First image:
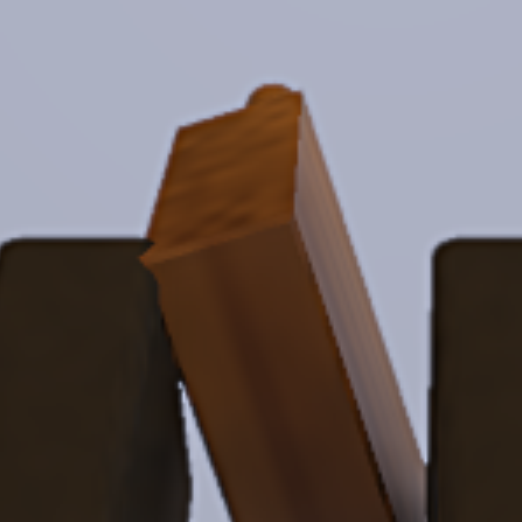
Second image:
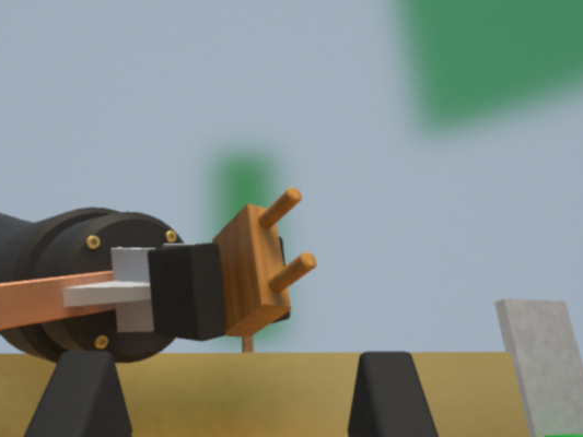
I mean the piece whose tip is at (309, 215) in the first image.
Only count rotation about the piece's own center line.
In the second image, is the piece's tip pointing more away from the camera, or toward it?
Toward
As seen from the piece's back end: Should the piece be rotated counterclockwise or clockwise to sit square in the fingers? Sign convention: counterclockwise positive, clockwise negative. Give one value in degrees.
-17
